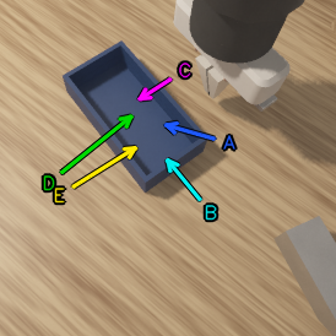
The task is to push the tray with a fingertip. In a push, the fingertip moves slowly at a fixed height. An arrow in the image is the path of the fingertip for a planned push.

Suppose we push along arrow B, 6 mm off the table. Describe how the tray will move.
It slides along with almost no turn.

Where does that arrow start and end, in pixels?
From (199, 199) to (167, 160)
